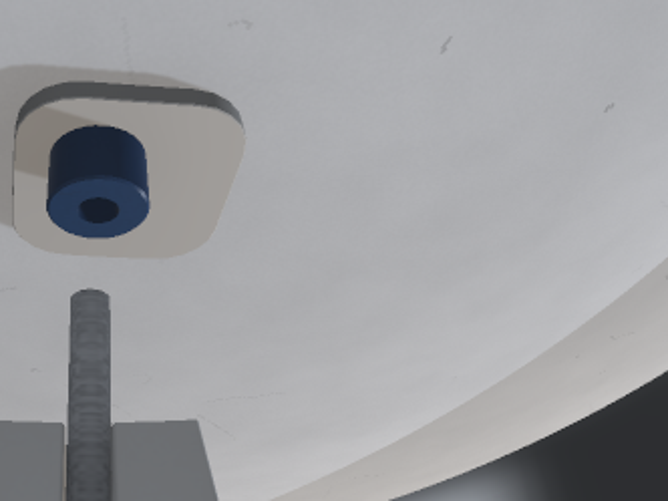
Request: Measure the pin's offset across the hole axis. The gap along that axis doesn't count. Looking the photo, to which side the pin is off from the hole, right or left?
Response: Left
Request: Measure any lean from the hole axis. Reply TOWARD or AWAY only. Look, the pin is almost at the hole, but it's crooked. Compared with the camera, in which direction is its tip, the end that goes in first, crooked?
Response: TOWARD
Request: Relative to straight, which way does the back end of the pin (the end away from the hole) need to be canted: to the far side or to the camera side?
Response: Camera side
